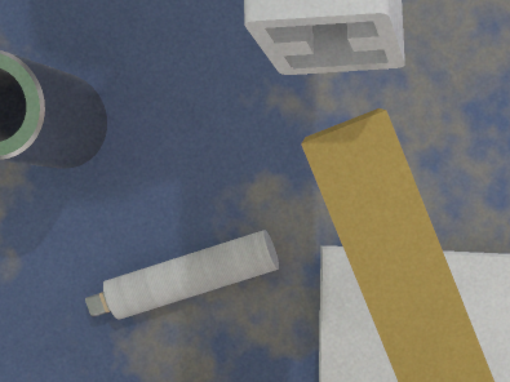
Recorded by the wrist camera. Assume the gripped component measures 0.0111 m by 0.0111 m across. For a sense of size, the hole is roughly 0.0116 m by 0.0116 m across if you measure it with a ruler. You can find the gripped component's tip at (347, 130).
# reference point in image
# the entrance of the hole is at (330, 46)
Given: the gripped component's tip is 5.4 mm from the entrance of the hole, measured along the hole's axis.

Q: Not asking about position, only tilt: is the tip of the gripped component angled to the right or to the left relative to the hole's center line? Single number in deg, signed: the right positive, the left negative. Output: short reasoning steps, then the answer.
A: Tip at (347, 130)
30 mm back along its center line: (435, 348)
If it were straight, that would be at (358, 365)
The difference has a component of 78.6 px to the right
At about 7.9 px/mm, that's 78.6 / 7.9 = 9.9 mm
Its back end leans asin(9.9 / 30) = 19° that way, so its tip points to the left
Final answer: -19
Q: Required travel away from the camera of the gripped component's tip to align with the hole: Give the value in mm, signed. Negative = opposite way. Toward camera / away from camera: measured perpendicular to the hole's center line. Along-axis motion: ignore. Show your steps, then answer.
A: Tip at (347, 130), hole at (330, 46)
Gap along the axis ≈ 5.4 mm
Pushed straight in, it lands at (345, 88)
Its miss has a component of 41.4 px further from the camera
Scale that way ≈ 3.16 px/mm
Offset = 41.4 / 3.16 = 13.1 mm
Final answer: -13.1
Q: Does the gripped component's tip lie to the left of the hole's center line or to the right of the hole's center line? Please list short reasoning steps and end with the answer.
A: Tip at (347, 130), hole at (330, 46)
Gap along the axis ≈ 5.4 mm
Pushed straight in, it lands at (345, 88)
Its miss has a component of 13.0 px to the right
Scale that way ≈ 8.47 px/mm
Offset = 13.0 / 8.47 = 1.5 mm
Final answer: right
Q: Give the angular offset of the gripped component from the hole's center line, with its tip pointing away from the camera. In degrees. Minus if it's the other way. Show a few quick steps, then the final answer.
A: If it were straight, the gripped component would be seen about 73° from end-on
It's seen about 78° from end-on
Its back end leans 78 - 73 = 5° further from the camera, so its tip points nearer to the camera
Final answer: -5
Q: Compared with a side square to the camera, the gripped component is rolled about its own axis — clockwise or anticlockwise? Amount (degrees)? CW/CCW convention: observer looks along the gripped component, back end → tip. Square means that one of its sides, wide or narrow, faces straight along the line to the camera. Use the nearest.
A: 3 deg anticlockwise
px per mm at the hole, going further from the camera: 3.6
